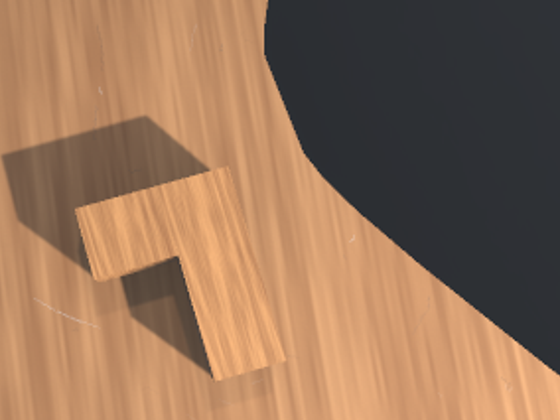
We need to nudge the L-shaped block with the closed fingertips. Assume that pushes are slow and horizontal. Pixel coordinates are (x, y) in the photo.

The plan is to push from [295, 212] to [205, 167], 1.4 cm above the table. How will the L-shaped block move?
It slides, and turns counterclockwise by about 20° (seen from above).

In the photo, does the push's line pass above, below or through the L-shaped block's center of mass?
Above it

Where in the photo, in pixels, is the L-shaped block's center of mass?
[191, 262]

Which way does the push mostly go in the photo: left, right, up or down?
left
